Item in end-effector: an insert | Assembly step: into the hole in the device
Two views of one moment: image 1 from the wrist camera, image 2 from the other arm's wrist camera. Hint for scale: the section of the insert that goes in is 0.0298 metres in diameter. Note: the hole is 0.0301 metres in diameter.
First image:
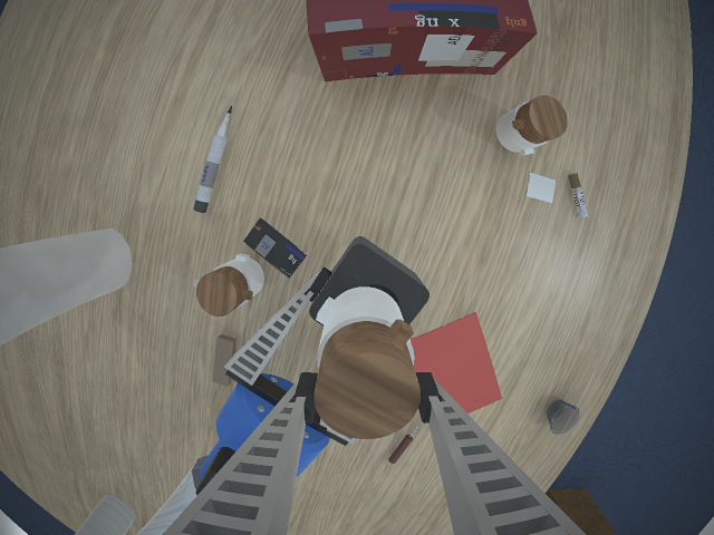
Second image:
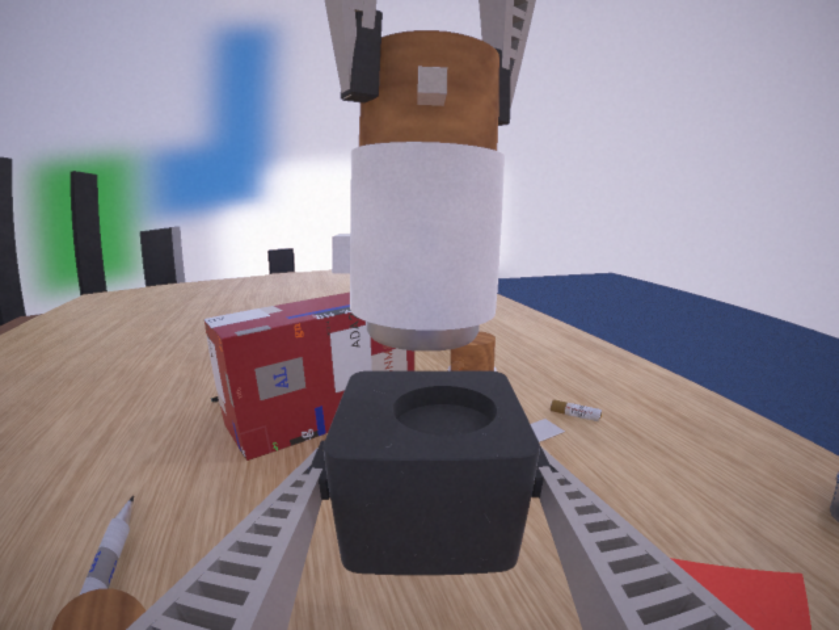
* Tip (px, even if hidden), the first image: [363, 318]
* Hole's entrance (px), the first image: [374, 309]
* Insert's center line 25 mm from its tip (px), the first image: [364, 338]
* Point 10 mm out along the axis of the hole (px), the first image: [374, 315]
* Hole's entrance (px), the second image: [444, 407]
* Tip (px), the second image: [422, 331]
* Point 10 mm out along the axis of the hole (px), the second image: [445, 376]
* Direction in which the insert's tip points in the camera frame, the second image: [-0.03, 0.96, 0.28]
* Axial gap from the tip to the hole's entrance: 23 mm
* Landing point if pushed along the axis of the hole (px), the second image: [422, 409]
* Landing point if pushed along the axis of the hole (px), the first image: [363, 304]
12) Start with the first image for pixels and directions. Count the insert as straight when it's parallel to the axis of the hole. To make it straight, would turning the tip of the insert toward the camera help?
No
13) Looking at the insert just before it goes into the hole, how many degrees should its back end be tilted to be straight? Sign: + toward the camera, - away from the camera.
+2.0°
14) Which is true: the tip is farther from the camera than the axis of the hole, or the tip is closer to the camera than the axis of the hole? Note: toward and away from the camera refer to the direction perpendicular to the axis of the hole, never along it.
Closer
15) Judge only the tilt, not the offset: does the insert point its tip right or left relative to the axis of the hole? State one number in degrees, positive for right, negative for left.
-0.5
